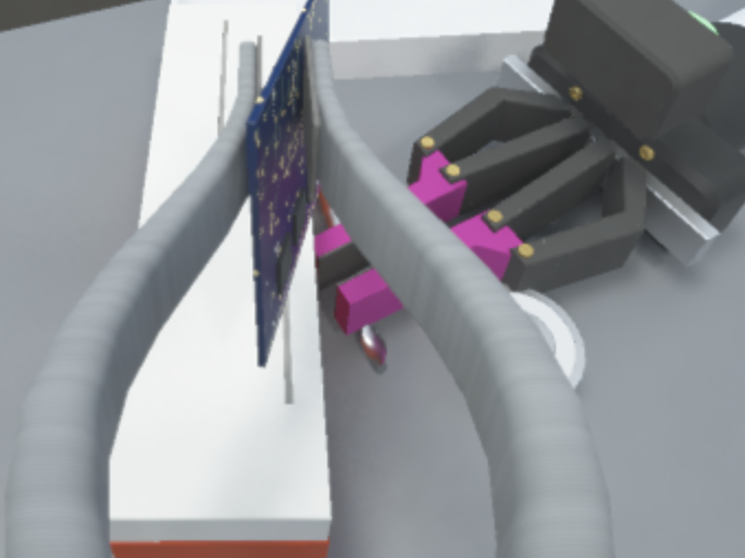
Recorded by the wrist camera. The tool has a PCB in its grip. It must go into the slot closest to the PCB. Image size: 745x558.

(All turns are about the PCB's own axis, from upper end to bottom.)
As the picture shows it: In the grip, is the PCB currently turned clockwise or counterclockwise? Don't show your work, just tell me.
clockwise
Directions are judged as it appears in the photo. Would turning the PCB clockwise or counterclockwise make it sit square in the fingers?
counterclockwise
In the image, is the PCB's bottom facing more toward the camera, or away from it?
away
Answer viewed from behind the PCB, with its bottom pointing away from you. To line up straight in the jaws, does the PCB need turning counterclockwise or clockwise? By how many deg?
counterclockwise, 15°
